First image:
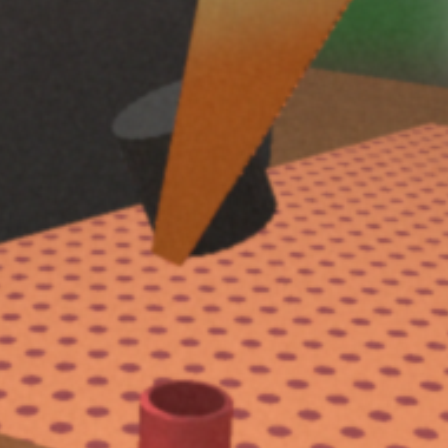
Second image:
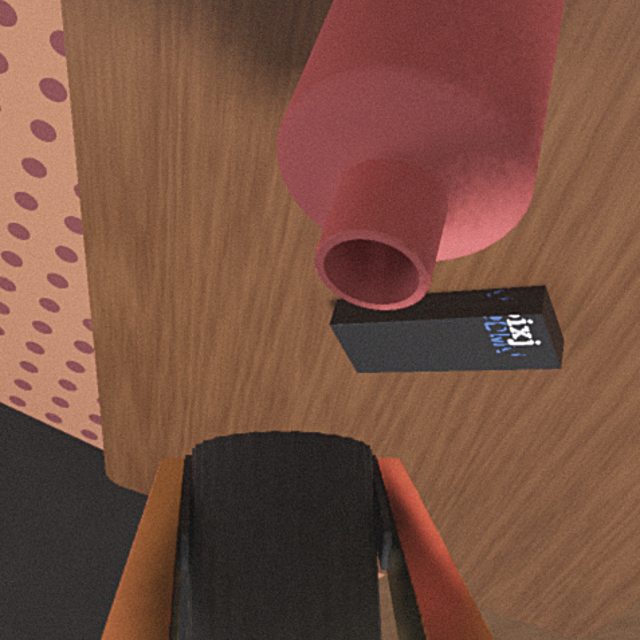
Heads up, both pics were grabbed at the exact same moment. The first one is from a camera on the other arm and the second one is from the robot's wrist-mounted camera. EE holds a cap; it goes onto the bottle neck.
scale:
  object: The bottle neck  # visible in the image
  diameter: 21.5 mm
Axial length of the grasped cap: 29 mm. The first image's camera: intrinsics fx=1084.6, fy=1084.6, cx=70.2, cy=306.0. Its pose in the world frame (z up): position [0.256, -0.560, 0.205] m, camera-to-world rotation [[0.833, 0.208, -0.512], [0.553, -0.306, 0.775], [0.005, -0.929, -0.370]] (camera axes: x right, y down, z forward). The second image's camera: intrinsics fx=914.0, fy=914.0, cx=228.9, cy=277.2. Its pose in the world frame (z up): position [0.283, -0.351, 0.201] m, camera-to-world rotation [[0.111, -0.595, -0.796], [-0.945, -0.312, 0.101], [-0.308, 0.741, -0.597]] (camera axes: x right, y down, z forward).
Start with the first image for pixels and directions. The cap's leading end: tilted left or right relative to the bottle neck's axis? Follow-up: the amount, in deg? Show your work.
Leading end at (216, 222)
20 mm back along its center line: (187, 142)
If it were straight, that would be at (221, 132)
The difference has a component of 34.1 px left
At about 4.78 px/mm, that's 34.1 / 4.78 = 7.1 mm
Its tail end leans asin(7.1 / 20) = 21° that way, so its leading end points right
Answer: 21° right
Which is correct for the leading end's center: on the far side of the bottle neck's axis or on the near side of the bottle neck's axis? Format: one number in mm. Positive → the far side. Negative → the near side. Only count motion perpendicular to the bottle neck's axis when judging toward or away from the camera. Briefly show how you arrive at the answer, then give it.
The first image: leading end at (216, 222), bottle neck at (186, 398)
The second image: leading end at (281, 451), bottle neck at (370, 272)
Let g be the gap along the axis, d the offset away from the first image's camera, and s the offset to the right in the first image
s ≈ 4.6 mm
In the first image it looks 38.7 mm out along the axis: 0.9 g + 0.44 d = 38.7
In the second image it looks -5.4 mm across the axis (right is positive): -0.92 d - 0.39 s = -5.4
Solving: g = 41.1 mm, d = 3.9 mm
Answer: +3.9
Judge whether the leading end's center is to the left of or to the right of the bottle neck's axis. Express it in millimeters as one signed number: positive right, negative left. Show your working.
Leading end at (216, 222), bottle neck at (186, 398)
Gap along the axis ≈ 41.3 mm
Pushed straight on, it lands at (207, 392)
Its miss has a component of 19.9 px right
Scale that way ≈ 4.36 px/mm
Offset = 19.9 / 4.36 = 4.6 mm
Answer: +4.6
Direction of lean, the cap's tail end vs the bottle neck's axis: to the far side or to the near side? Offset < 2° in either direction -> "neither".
Near side
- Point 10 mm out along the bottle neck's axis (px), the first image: (188, 359)
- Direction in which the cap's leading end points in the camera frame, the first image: [0.37, 0.80, 0.46]
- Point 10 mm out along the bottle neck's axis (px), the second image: (358, 315)
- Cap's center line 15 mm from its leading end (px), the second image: (282, 553)
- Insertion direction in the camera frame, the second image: [0.31, -0.74, 0.60]
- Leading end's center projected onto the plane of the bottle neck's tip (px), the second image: (344, 255)
